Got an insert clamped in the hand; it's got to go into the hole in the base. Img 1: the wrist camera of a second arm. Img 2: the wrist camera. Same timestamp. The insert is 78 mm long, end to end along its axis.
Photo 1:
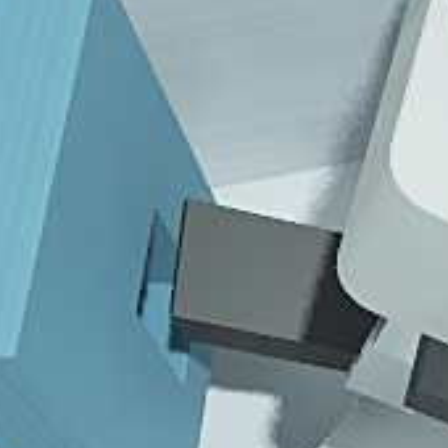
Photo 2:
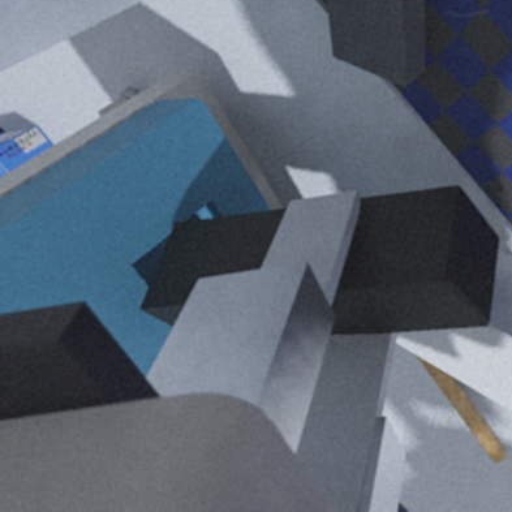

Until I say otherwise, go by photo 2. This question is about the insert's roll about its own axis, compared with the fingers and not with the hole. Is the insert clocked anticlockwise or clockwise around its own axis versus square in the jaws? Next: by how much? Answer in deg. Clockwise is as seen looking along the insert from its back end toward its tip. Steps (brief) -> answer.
Across its tip, its midline runs from [174, 325] to [203, 248]
Square in the fingers, that would run from [164, 317] to [212, 256]
So it's rolled about 20° anticlockwise
Answer: Anticlockwise, 20°
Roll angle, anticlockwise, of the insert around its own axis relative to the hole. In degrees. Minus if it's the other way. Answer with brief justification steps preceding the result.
Across its tip, its midline runs from [174, 325] to [203, 248]
Matched to the hole, that would run from [163, 316] to [213, 257]
So it's rolled about 21° anticlockwise
Answer: +21
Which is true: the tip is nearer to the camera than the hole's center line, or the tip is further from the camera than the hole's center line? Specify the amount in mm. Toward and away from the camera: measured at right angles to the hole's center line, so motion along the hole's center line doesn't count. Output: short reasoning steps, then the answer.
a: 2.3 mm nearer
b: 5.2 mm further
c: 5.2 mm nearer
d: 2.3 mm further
Photo 2: tip at [189, 285], hole at [202, 268]
Photo 1: tip at [182, 271], hole at [170, 296]
Let g be the gap along the axis, d the offset away from photo 2's camera, and s the offset downward in photo 2
s ≈ 4.7 mm
In photo 2 it looks -1.8 mm out along the axis: 0.55 g + 0.84 d - 0.02 s = -1.8
In photo 1 it looks 2.7 mm out along the axis: 0.93 g + 0.02 d - 0.36 s = 2.7
Solving: g = 4.8 mm, d = -5.2 mm
Answer: c
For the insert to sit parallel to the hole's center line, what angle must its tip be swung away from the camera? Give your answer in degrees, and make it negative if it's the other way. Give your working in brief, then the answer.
If it were straight, the insert would be seen about 33° from end-on
It's seen about 45° from end-on
Its back end leans 45 - 33 = 12° further from the camera, so its tip points nearer to the camera
Answer: +12
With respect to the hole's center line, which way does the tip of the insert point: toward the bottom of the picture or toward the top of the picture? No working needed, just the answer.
Down
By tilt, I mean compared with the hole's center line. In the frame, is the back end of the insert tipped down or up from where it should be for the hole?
up
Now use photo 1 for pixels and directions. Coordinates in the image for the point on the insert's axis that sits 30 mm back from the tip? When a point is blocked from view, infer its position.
[332, 303]
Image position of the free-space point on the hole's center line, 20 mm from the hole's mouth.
[265, 299]
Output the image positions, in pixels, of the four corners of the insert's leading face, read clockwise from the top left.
[183, 202], [194, 233], [181, 334], [168, 311]
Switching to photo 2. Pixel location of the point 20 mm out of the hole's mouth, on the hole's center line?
[250, 276]
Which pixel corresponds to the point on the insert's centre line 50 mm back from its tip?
[364, 267]
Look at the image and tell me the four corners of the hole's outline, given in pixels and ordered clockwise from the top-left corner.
[132, 264], [212, 200], [261, 271], [191, 337]
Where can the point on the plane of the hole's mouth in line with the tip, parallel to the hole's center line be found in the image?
[178, 283]
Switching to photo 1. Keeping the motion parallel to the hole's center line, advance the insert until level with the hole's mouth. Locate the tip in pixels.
[158, 270]
